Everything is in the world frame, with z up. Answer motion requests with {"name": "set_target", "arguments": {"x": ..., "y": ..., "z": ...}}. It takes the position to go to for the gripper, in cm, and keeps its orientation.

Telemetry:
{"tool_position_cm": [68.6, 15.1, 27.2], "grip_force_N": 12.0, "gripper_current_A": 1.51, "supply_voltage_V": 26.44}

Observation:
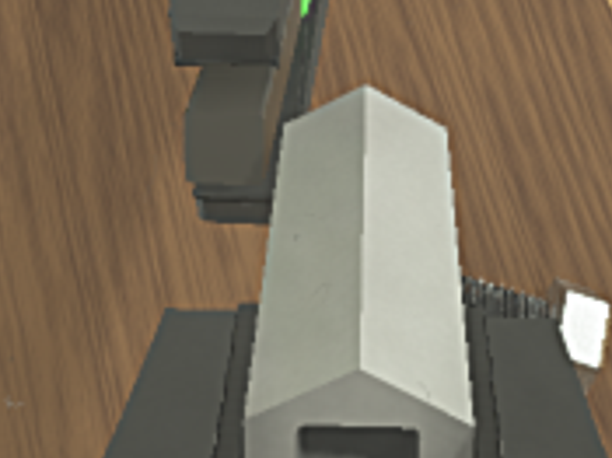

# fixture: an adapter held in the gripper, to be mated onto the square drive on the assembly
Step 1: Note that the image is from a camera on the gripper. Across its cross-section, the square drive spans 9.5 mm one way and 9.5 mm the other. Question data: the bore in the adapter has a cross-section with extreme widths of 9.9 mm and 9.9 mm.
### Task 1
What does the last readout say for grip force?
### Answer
12.0 N

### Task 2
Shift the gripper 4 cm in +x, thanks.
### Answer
{"name": "set_target", "arguments": {"x": 72.6, "y": 15.1, "z": 27.2}}
